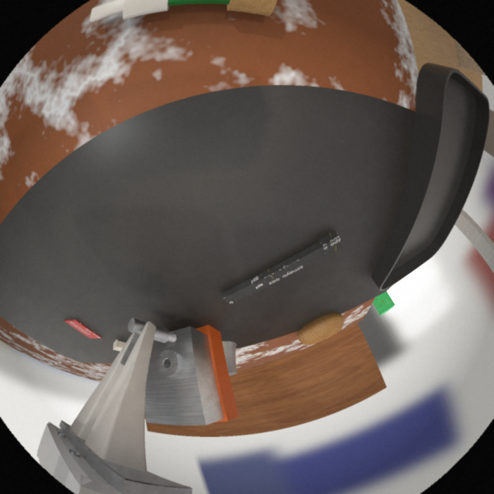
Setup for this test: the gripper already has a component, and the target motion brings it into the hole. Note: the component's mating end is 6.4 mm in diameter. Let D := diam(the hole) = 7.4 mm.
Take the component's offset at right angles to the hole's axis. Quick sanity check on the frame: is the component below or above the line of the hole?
Above
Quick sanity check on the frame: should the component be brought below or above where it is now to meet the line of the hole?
Below
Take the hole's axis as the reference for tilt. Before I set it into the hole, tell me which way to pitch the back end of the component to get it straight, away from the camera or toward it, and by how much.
Toward the camera by 11°
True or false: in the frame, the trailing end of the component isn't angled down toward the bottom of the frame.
False
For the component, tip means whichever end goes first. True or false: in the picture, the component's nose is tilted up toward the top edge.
True
